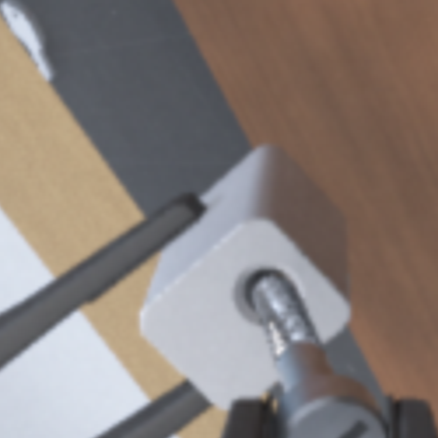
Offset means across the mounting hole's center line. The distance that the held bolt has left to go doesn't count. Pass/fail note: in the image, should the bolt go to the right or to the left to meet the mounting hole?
To the left
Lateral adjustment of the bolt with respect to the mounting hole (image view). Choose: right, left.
Left
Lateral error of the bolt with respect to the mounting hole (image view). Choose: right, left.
Right
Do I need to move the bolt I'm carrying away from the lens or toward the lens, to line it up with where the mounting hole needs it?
I need to move it away from the lens.
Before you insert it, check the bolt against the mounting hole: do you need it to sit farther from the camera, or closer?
Farther
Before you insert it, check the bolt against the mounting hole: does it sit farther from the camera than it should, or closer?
Closer
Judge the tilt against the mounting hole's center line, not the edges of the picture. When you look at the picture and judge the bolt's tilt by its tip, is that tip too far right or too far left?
The tip is too far left.
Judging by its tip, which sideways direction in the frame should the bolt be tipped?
Right
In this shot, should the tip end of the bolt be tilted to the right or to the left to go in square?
It should be tilted to the right.
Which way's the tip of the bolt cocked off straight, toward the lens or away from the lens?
Away
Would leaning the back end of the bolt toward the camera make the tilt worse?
Yes
